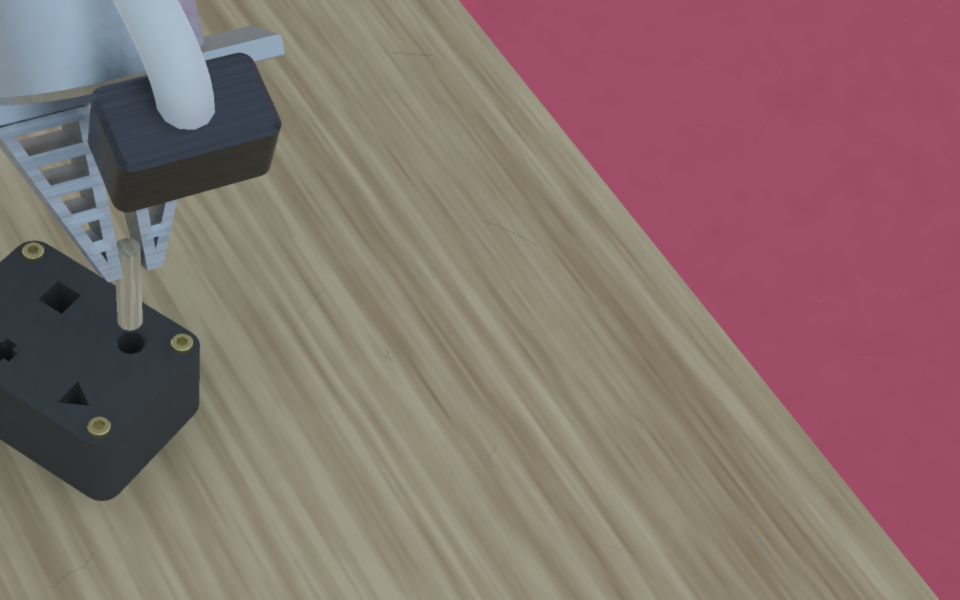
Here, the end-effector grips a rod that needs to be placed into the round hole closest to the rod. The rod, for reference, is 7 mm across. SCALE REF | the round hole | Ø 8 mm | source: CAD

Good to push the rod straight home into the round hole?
Yes. It's lined up and straight, so slide it straight in.
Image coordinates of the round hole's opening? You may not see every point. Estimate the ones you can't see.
[130, 341]
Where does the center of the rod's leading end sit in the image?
[130, 320]
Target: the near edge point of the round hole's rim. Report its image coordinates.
[131, 352]
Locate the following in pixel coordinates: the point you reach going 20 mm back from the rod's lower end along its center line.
[128, 276]
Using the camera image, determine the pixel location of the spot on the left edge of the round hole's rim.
[116, 341]
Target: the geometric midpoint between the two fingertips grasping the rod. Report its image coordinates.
[130, 270]
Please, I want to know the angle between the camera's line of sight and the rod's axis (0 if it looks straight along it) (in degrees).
38
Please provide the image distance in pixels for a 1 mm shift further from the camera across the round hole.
2.8
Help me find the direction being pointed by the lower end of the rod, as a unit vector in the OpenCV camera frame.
[-0.13, 0.62, 0.77]
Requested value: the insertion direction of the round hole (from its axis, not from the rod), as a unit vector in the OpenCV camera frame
[-0.13, 0.62, 0.77]
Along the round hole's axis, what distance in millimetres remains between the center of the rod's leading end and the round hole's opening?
10 mm
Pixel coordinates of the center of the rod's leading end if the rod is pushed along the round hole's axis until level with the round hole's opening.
[130, 341]
